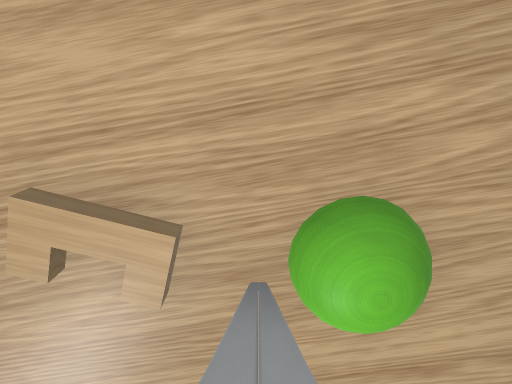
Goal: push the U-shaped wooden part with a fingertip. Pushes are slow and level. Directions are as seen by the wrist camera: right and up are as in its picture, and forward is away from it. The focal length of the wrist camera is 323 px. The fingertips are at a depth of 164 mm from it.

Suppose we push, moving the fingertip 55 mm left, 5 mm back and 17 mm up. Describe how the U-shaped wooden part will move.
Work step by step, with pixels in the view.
The push goes from [258, 285] to [147, 254].
In the view, it goes mostly left.
The center of mass is at [96, 243].
The push's line passes through the center of mass.
Pushing left, through the center of mass, slides it with almost no turn.
Answer: It slides along with almost no turn.
